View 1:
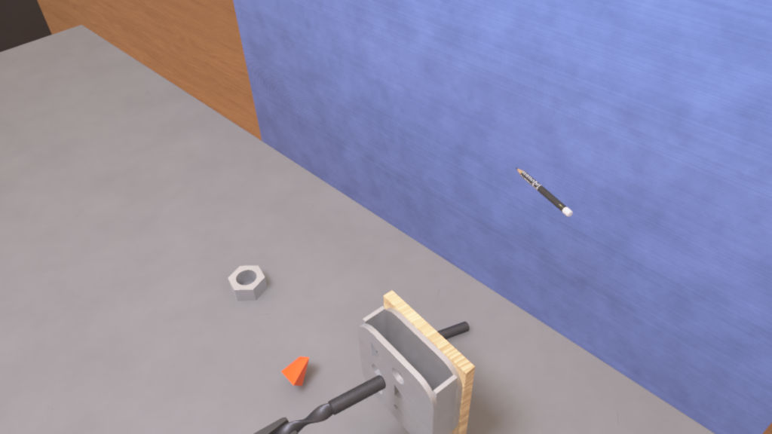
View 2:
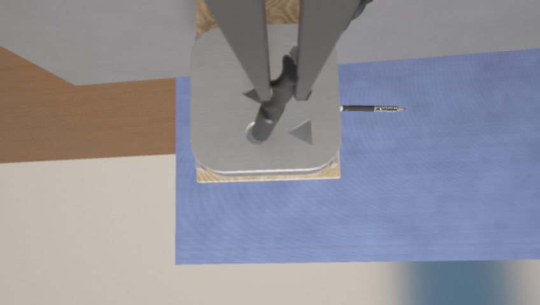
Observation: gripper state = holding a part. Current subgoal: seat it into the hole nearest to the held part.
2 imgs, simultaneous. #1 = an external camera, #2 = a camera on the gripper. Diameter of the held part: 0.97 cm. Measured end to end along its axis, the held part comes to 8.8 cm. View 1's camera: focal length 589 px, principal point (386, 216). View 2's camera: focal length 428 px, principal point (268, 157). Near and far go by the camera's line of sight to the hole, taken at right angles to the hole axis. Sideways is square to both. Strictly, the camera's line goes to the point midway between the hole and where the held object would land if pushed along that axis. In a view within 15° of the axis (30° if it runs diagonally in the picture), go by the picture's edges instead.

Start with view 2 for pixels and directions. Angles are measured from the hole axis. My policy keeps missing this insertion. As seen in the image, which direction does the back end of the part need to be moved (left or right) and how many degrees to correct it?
Left, 9 degrees
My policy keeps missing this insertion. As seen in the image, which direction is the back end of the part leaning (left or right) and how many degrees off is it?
Right, 9 degrees
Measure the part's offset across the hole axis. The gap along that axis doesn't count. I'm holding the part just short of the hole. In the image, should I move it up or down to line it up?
up
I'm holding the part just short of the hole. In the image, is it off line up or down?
down
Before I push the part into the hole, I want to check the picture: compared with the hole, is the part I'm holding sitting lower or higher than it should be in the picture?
lower
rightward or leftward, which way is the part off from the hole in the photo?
rightward
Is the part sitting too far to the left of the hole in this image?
No
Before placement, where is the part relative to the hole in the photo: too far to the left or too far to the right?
It's too far to the right.
